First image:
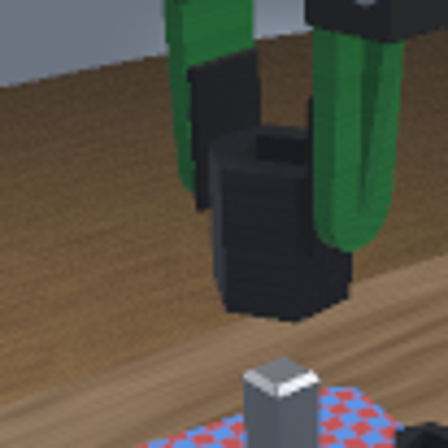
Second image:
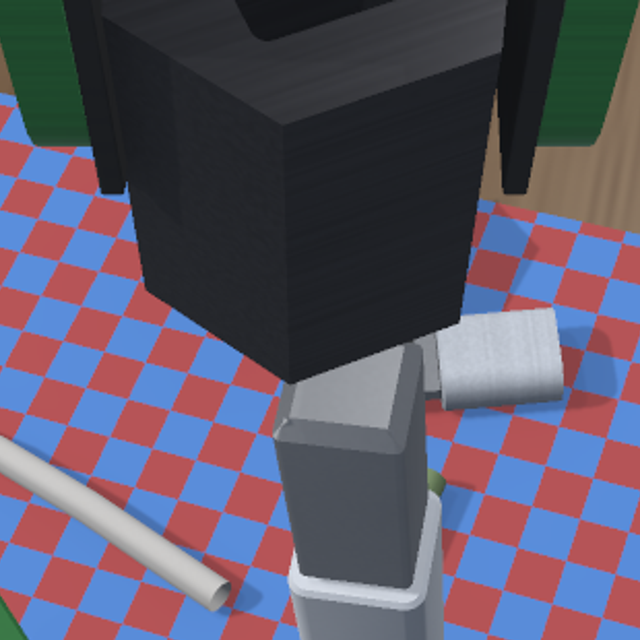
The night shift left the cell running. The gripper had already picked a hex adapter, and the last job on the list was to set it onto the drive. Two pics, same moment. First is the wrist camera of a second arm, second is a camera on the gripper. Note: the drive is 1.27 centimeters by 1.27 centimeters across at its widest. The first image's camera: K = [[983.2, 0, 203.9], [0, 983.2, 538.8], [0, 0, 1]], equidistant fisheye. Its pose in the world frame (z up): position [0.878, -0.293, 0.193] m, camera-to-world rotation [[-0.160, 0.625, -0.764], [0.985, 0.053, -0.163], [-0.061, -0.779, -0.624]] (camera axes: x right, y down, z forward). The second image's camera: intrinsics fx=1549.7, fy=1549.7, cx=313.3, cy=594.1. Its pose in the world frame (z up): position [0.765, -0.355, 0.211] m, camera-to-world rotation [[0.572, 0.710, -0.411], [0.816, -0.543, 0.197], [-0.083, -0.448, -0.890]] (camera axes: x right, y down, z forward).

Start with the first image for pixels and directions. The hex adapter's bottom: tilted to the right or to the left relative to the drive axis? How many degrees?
Left, 1°
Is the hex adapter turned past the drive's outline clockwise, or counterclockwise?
counterclockwise
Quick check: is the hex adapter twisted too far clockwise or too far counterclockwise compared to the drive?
counterclockwise
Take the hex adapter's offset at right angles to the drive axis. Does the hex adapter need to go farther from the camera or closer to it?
Closer to the camera, by 3.0 mm.
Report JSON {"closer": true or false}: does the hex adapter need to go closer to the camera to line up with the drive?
{"closer": true}
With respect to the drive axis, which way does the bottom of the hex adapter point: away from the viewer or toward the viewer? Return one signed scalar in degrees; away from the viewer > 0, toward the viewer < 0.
6
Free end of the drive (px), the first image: (281, 370)
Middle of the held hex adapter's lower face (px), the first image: (280, 287)
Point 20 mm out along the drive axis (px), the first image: (279, 286)
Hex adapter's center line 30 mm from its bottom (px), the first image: (280, 156)
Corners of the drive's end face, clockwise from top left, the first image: (247, 369), (284, 354), (315, 372), (277, 387)
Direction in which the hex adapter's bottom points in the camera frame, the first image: [0.04, 0.71, 0.70]
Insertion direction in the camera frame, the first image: [0.06, 0.78, 0.62]
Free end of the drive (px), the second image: (347, 381)
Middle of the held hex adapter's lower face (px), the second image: (312, 233)
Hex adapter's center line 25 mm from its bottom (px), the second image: (312, 15)
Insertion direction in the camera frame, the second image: [0.08, 0.45, 0.89]
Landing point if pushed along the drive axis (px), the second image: (329, 360)
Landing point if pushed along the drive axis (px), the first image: (282, 364)
